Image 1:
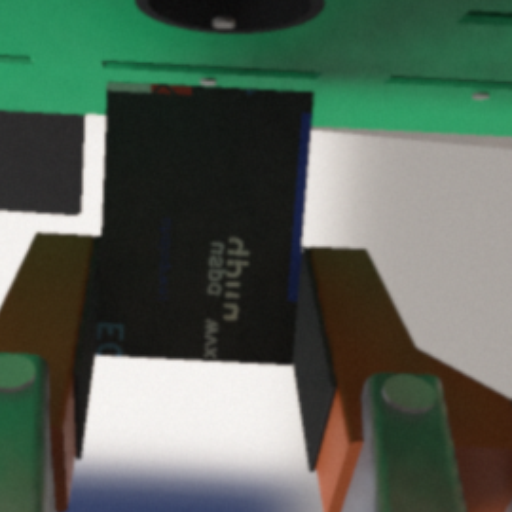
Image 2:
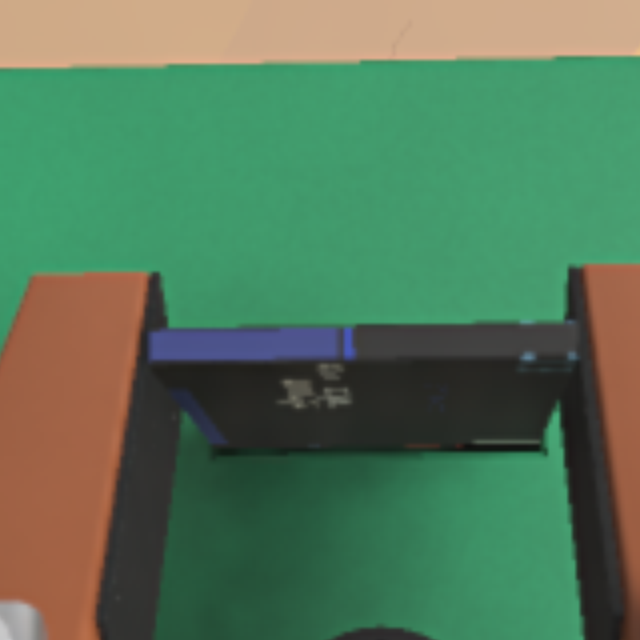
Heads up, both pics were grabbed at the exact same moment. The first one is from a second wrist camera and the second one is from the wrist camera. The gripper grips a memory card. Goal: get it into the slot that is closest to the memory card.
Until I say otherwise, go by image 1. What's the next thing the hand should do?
It's lined up and straight, so slide it straight in.
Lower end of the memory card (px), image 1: [210, 87]
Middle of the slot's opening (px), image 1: [210, 70]
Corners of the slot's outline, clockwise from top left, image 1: [105, 61], [317, 72], [313, 78], [107, 67]
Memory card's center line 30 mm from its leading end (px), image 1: [194, 344]
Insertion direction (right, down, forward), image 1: [0.05, -0.99, -0.16]
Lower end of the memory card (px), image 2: [376, 432]
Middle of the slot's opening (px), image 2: [377, 436]
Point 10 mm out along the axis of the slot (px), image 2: [374, 414]
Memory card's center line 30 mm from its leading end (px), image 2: [363, 349]
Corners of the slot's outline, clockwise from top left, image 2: [217, 423], [538, 418], [539, 450], [216, 455]
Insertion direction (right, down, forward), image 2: [0.03, 0.25, 0.97]
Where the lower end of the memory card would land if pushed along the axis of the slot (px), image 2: [377, 436]
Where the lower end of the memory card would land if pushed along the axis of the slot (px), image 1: [211, 70]
